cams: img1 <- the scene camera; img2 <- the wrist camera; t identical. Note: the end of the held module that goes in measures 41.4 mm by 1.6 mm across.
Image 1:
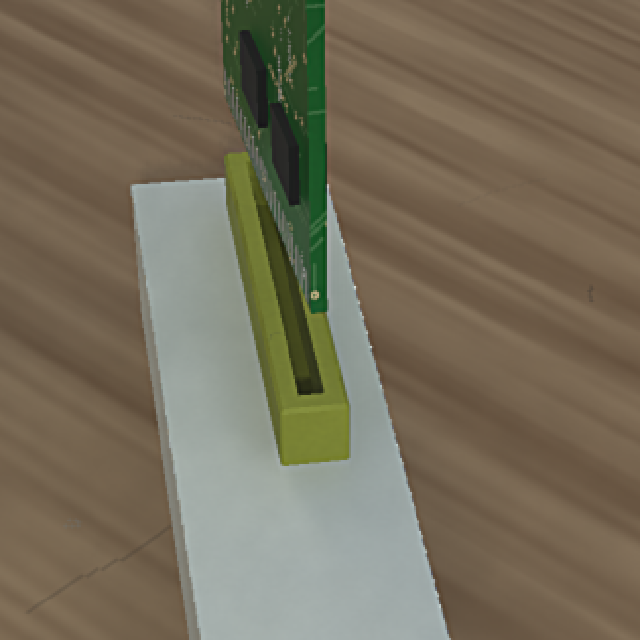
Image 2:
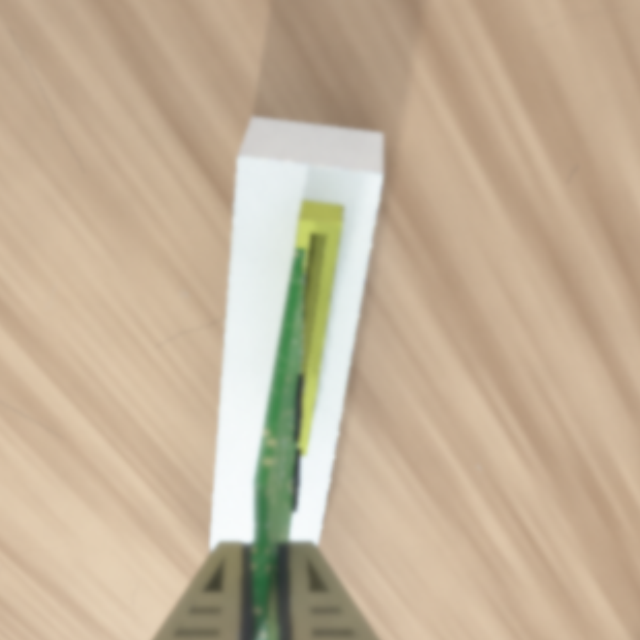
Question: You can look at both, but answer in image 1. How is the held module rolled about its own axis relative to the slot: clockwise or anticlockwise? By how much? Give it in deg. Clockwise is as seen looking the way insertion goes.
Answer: Anticlockwise, 5°
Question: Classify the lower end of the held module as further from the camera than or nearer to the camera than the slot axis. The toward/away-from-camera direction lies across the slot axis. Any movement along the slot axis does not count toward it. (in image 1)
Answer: Further
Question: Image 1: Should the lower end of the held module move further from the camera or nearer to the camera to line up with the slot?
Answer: Nearer
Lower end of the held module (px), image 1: [272, 197]
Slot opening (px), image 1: [282, 269]
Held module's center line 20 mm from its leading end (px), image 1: [267, 22]
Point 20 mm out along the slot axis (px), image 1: [278, 103]
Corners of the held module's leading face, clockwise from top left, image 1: [224, 95], [239, 94], [327, 312], [310, 314]
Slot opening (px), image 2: [302, 349]
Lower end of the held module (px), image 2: [296, 366]
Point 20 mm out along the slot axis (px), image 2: [293, 419]
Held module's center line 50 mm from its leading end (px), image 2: [264, 601]
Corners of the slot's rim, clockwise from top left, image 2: [310, 232], [327, 234], [296, 447], [282, 446]
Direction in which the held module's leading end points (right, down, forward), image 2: [0.10, -0.61, 0.79]
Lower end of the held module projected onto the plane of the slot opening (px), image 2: [300, 340]
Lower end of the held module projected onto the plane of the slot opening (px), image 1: [274, 260]
